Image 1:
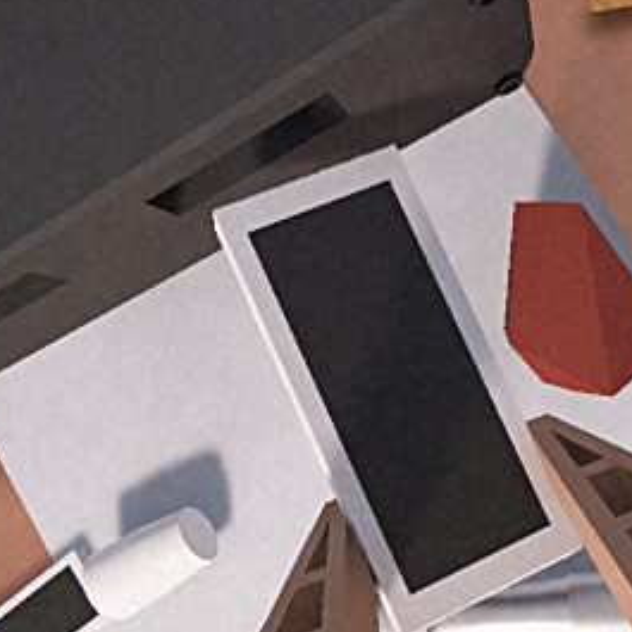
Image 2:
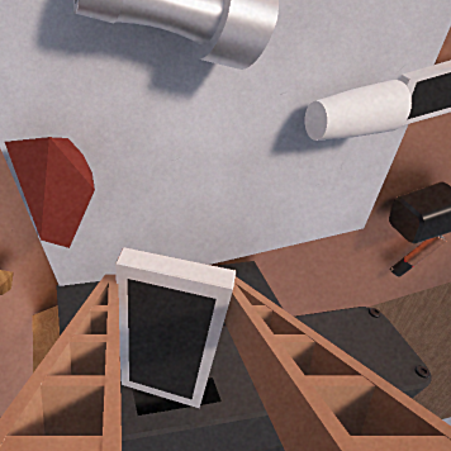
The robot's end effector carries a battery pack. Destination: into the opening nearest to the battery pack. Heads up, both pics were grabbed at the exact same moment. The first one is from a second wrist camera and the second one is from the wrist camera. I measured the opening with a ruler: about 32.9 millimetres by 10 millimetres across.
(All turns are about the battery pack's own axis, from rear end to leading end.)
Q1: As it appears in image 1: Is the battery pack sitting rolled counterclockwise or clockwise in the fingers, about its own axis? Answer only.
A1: Clockwise
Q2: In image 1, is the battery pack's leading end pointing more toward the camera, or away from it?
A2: Away
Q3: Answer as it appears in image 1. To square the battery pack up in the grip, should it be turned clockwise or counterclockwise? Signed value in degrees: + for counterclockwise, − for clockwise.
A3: 19
